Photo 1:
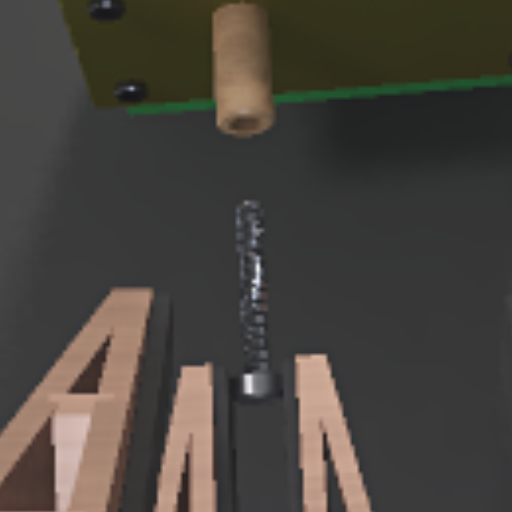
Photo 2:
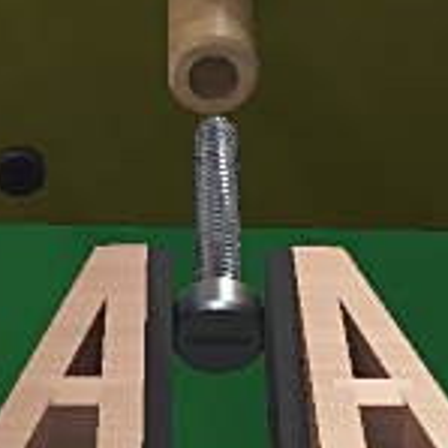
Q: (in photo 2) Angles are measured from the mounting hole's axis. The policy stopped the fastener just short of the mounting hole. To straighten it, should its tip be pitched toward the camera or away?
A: Its tip should be pitched away from the camera.
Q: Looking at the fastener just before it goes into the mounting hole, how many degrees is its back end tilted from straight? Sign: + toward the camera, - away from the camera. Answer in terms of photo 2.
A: -7°
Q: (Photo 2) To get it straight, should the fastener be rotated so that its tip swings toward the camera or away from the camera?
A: Away from the camera
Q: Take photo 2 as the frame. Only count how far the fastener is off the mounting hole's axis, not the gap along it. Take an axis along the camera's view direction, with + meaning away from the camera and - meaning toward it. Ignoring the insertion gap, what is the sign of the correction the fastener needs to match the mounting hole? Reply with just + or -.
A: +
